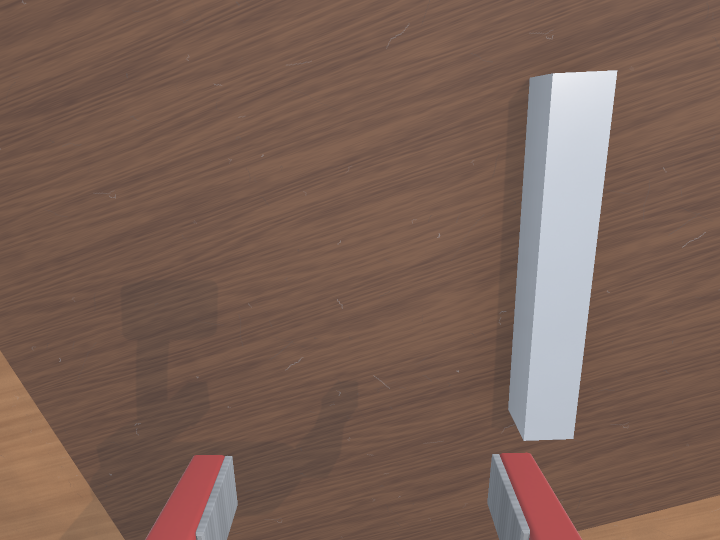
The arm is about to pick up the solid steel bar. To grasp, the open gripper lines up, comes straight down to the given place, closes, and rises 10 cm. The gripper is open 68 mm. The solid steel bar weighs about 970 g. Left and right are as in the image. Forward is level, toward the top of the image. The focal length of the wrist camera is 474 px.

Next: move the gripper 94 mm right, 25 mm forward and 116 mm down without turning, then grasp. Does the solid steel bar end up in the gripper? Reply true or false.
true

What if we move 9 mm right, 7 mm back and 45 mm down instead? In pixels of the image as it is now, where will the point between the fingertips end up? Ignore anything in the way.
(386, 402)

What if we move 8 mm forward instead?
(362, 453)
